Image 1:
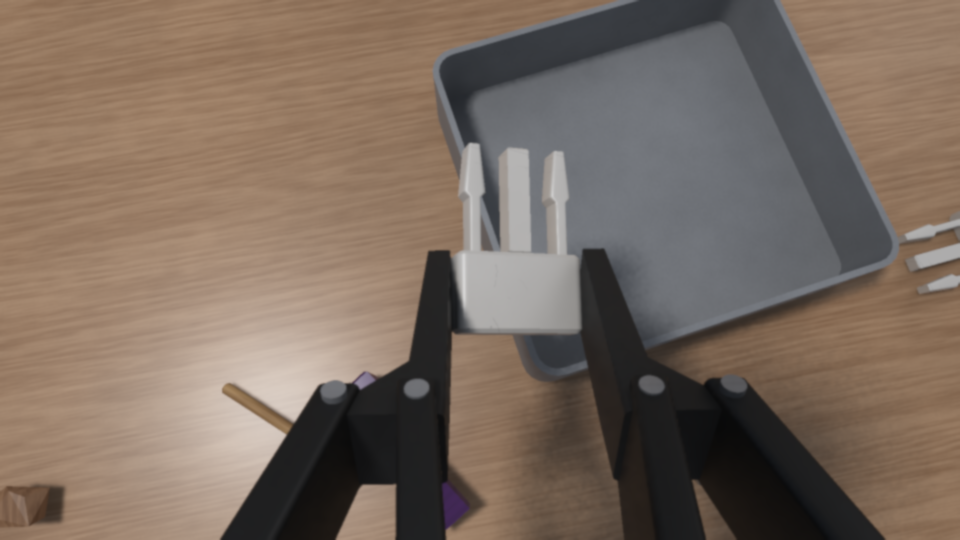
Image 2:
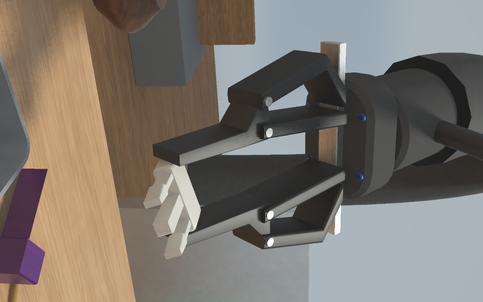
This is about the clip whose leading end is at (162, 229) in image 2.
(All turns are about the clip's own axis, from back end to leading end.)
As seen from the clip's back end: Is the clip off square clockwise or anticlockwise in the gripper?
clockwise
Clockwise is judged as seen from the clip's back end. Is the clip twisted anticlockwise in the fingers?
no
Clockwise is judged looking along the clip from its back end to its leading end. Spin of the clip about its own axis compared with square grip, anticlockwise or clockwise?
clockwise
